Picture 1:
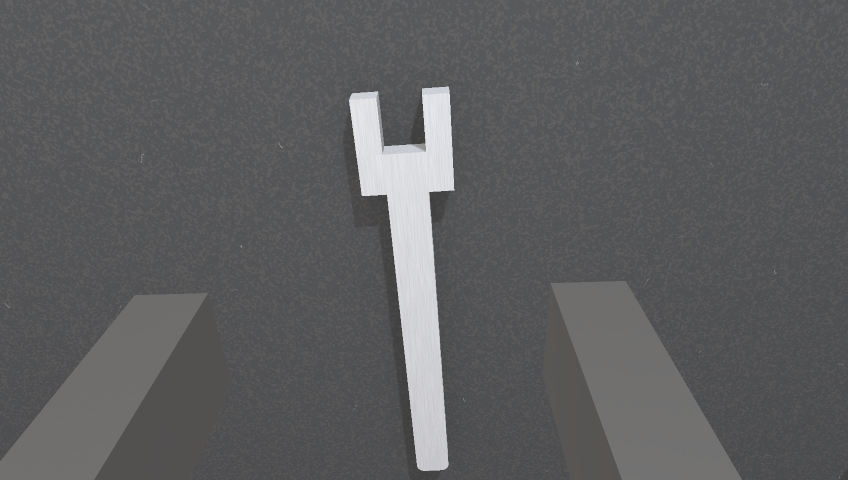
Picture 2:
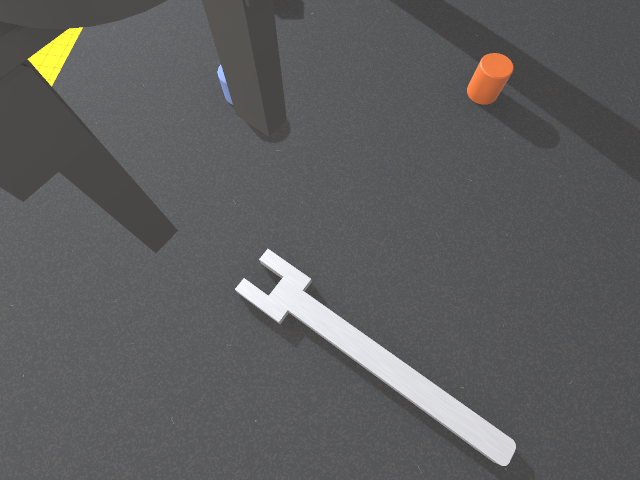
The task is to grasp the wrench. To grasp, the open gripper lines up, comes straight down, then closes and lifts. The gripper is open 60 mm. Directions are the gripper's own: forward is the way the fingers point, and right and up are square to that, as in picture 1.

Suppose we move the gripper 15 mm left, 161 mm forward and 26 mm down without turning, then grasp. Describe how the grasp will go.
A finger hits the wrench on the way in.

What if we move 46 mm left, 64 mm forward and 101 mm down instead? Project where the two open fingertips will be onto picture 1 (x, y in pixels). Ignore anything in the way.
(211, 446) and (370, 443)

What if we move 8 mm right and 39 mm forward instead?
(306, 237) and (549, 229)

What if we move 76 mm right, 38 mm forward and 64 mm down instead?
(559, 418) and (761, 413)

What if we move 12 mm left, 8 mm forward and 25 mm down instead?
(203, 406) and (475, 399)

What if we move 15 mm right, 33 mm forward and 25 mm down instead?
(339, 330) and (571, 324)

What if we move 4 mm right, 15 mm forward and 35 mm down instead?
(291, 413) and (542, 407)

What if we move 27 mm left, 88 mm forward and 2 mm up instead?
(224, 163) and (408, 157)
